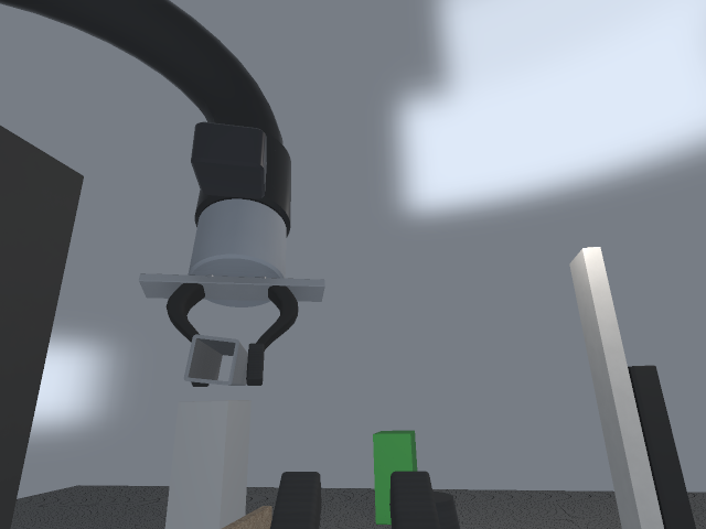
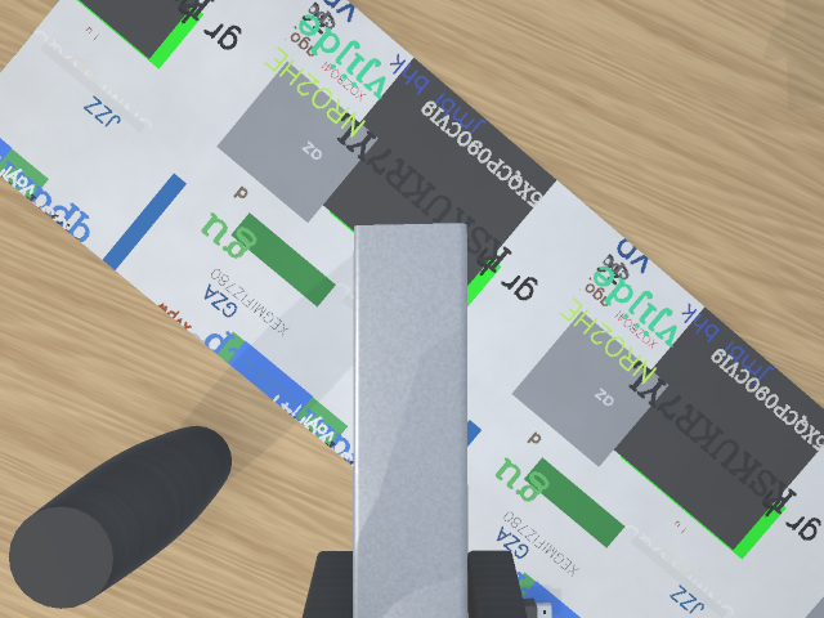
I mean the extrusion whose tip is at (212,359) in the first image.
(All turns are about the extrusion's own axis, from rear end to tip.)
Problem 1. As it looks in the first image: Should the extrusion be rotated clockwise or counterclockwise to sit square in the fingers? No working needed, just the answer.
Counterclockwise
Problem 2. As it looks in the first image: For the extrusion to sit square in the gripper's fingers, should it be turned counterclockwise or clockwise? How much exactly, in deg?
Counterclockwise, 7°
